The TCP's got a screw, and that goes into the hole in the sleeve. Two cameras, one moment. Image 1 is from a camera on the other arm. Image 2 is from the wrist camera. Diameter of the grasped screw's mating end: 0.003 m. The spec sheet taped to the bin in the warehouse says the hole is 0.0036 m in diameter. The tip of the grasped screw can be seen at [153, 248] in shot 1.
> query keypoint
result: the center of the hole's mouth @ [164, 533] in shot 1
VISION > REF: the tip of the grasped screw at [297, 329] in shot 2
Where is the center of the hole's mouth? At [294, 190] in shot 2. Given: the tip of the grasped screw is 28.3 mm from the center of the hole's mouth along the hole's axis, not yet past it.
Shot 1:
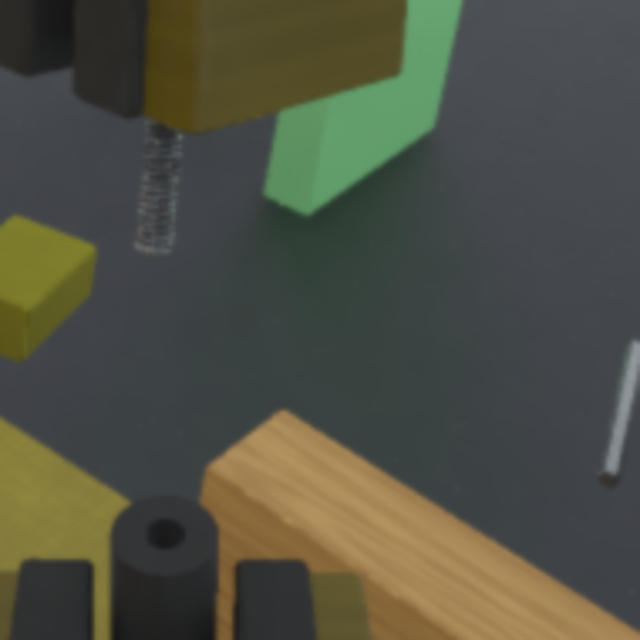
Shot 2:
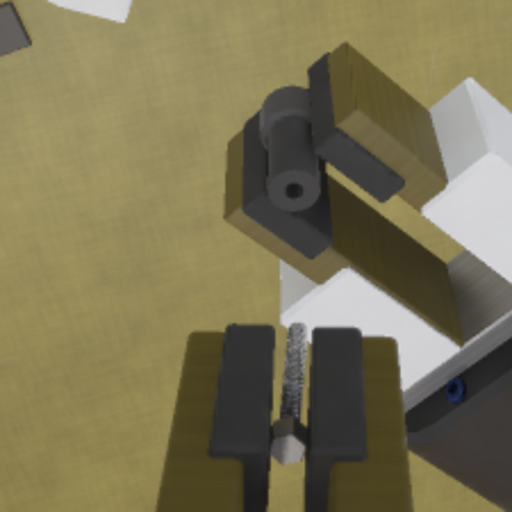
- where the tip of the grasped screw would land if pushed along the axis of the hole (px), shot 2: [294, 198]
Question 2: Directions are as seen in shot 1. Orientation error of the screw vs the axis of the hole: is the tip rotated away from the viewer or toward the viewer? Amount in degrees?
11.1° toward
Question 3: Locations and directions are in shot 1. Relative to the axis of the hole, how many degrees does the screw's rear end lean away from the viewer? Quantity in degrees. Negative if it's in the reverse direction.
11.1
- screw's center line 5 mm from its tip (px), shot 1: [159, 186]
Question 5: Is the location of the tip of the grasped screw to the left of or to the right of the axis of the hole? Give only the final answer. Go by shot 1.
left
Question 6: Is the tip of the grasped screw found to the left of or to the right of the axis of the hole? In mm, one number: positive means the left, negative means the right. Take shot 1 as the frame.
1
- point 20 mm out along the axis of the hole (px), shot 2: [296, 278]
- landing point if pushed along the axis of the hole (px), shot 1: [150, 543]
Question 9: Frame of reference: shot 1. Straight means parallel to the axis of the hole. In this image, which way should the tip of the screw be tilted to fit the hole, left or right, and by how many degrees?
Right, 4.3 degrees
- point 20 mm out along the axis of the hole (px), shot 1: [167, 330]
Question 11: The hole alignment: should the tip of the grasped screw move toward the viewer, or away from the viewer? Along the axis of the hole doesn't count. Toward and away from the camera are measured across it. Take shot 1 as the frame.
away
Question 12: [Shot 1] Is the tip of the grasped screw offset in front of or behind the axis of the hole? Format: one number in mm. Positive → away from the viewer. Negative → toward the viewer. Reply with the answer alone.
-1
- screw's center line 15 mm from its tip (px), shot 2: [291, 405]
